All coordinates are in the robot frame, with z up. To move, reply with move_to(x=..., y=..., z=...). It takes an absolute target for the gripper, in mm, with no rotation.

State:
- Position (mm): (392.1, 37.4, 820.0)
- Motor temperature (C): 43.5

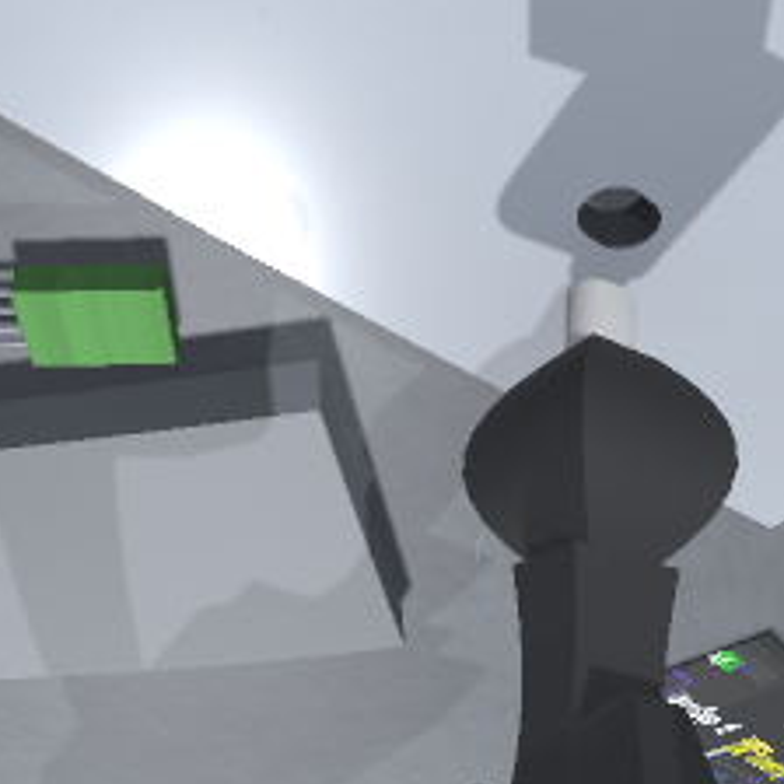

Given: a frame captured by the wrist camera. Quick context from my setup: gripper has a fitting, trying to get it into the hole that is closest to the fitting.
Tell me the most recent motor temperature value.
43.5 C

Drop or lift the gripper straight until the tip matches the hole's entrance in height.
move_to(x=392.1, y=37.4, z=818.4)
